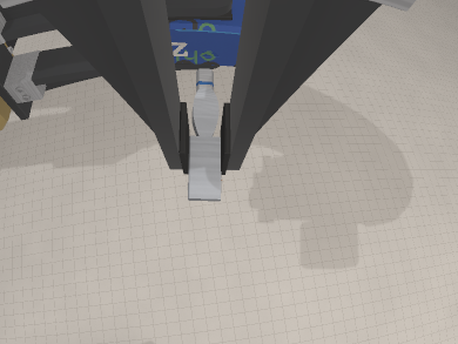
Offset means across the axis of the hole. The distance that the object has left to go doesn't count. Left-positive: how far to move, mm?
-1 mm
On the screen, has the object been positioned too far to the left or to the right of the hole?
It has been positioned too far to the left.
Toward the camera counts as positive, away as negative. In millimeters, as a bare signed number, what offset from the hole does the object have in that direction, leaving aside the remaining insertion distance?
1
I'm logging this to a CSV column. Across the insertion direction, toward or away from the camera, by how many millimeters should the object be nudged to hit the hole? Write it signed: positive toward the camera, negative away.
-1
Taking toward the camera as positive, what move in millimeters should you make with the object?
-1 mm
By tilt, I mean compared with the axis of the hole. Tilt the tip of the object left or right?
Right
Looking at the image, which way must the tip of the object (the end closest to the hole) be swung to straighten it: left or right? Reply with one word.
right
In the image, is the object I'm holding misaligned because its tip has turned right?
No
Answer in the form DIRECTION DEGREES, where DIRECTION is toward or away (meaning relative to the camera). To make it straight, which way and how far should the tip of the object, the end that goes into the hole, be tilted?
away 7
